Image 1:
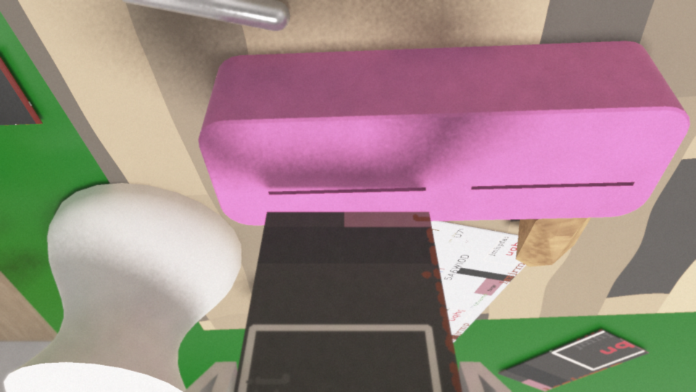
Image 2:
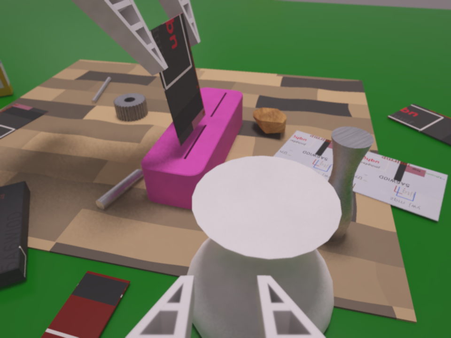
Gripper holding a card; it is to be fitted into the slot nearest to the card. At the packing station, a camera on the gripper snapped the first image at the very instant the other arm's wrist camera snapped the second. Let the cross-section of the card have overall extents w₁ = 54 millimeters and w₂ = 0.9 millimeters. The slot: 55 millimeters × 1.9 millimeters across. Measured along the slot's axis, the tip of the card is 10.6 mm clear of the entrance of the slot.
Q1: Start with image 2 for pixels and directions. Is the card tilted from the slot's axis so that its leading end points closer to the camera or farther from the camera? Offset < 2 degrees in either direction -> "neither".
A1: Closer
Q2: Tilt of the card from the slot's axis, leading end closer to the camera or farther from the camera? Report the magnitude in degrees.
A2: Closer, 4.5 degrees
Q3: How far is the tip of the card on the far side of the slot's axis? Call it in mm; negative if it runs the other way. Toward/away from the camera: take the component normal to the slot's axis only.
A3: 1.0
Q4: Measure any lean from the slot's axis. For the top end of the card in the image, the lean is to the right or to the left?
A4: left
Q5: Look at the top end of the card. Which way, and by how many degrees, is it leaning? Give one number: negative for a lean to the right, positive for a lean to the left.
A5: +8.6°
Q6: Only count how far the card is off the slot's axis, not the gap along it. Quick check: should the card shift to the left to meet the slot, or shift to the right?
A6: It should shift to the right.
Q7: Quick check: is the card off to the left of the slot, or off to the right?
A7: It's off to the left.
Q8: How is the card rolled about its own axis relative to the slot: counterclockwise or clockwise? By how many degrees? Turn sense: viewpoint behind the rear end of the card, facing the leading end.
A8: Clockwise, 2.7 degrees
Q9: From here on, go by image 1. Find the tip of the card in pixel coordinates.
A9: [348, 212]
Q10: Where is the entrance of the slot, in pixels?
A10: [346, 191]
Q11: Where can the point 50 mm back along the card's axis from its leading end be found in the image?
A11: [348, 338]
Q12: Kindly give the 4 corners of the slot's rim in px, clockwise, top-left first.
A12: [269, 191], [425, 187], [424, 191], [270, 195]
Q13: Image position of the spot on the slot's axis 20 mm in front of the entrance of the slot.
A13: [346, 237]
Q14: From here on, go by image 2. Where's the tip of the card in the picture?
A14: [193, 129]
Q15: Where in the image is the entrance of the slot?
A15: [196, 140]
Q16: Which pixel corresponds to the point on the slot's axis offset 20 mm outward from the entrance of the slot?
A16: [194, 120]
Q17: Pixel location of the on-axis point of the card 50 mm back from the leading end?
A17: [179, 71]
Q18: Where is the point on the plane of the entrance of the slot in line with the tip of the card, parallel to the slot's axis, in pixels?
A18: [194, 140]
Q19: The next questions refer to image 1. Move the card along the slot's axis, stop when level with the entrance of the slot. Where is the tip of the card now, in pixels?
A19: [348, 188]
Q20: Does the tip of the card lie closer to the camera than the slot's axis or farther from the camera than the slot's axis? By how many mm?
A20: Closer, 1.4 mm
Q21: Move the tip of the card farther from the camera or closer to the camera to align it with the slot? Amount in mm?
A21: Farther, 1.4 mm
